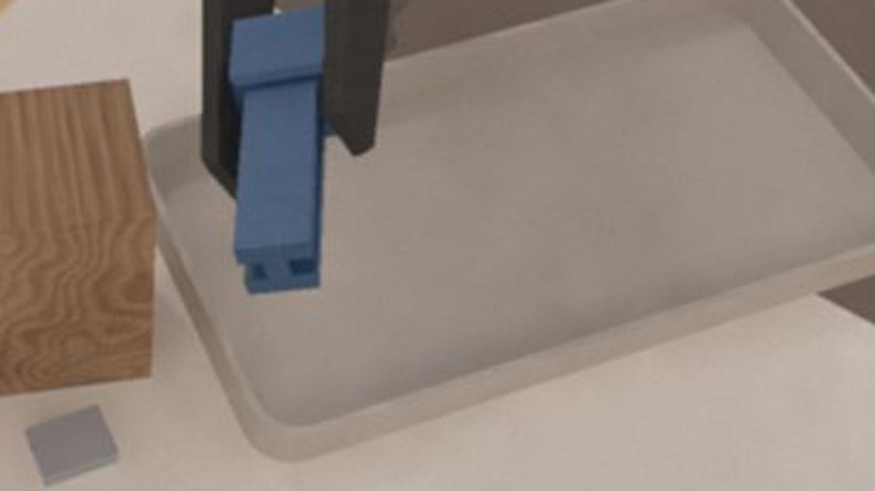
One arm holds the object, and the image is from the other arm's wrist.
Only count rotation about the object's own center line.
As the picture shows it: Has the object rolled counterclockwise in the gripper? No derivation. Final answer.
No
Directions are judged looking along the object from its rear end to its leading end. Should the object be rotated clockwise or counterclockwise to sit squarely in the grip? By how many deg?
Clockwise, 19.3°
